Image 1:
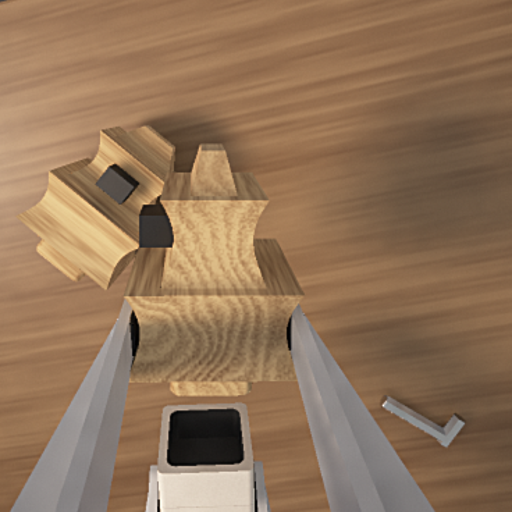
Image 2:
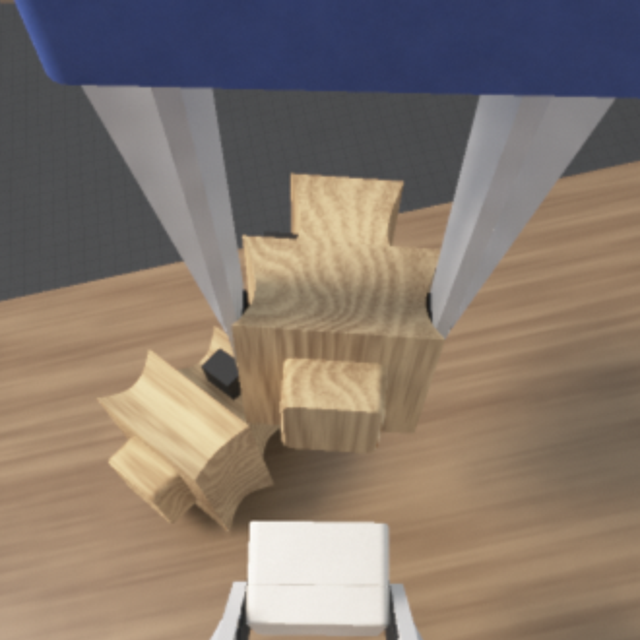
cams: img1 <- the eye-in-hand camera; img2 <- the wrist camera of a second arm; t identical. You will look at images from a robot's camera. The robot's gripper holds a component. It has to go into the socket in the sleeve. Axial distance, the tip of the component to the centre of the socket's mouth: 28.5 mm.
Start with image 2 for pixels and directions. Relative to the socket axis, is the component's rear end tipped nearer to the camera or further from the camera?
further

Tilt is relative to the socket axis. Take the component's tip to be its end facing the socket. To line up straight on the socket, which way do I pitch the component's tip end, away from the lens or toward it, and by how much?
Away from the lens, 5.5°

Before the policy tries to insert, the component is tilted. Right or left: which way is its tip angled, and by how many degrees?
Left, 2.5 degrees

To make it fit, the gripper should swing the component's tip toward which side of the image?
Right

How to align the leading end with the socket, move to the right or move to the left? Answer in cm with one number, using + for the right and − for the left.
-0.3

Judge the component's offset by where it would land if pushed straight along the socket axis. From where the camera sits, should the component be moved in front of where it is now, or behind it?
behind

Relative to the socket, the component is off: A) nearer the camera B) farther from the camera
A
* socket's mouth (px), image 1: [205, 435]
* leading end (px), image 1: [210, 373]
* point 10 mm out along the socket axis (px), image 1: [204, 413]
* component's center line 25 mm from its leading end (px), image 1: [210, 307]
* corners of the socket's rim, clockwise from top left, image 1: [170, 410], [239, 408], [245, 463], [165, 466]
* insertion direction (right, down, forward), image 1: [0.04, 0.96, 0.29]
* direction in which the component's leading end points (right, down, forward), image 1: [-0.01, 0.98, 0.19]
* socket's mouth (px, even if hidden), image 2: [319, 536]
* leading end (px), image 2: [331, 431]
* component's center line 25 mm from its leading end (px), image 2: [335, 351]
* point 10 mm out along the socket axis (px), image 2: [319, 499]
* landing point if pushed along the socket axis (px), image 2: [329, 535]
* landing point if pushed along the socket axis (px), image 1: [212, 439]
